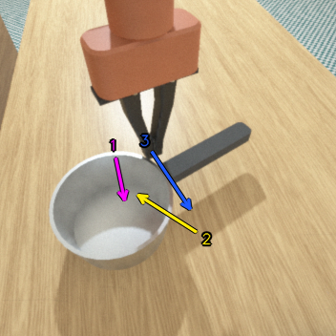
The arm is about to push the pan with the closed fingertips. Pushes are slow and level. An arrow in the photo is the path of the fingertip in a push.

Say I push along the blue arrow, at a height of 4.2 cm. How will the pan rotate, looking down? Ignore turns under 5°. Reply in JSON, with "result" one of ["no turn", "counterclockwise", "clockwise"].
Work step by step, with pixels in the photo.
The push goes from [152, 152] to [189, 208].
In the photo, it goes mostly down.
The center of mass is at [125, 208]. Projected to the push's height, it's at [122, 197].
The push's line passes right of the center of mass.
Pushing down, right of the center of mass, turns it clockwise.
Answer: {"result": "clockwise"}
